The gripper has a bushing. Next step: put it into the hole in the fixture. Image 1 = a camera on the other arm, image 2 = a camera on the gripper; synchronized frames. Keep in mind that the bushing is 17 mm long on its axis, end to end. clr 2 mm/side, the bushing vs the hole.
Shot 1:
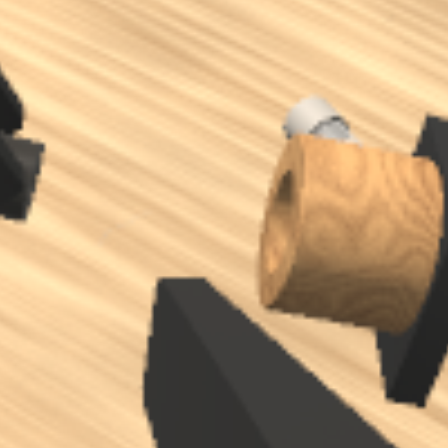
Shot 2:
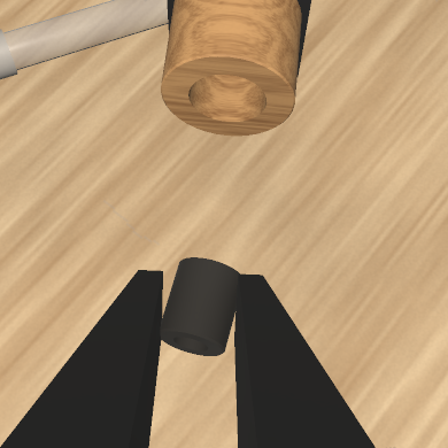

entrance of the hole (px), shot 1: (280, 221)
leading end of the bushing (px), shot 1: (33, 183)
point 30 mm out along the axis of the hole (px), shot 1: (115, 190)
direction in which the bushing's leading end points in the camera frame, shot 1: [0.95, 0.25, -0.18]
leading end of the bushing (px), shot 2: (211, 272)
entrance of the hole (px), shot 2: (227, 99)
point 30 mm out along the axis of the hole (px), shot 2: (214, 211)
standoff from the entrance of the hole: 45 mm
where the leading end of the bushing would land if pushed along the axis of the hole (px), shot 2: (231, 102)
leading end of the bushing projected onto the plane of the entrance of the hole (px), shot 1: (278, 228)

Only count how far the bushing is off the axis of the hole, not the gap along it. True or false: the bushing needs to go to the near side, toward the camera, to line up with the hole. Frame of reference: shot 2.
True

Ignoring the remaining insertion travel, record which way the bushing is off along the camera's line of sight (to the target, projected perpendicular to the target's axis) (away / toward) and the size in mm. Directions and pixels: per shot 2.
Away, 1 mm

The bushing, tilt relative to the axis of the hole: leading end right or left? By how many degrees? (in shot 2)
9 degrees right

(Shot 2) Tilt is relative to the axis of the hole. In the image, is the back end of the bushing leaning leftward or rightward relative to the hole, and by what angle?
Leftward, 9°

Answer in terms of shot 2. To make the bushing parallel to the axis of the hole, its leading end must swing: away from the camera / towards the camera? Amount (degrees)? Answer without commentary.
1 degree away

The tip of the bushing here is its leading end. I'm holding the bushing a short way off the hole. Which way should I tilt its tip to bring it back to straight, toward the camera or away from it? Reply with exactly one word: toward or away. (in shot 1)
away

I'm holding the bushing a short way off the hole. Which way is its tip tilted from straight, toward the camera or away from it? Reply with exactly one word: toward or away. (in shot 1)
toward

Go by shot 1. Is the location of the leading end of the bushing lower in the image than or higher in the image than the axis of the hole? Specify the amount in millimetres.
1 mm lower

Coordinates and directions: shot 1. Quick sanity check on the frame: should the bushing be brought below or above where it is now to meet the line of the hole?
Above
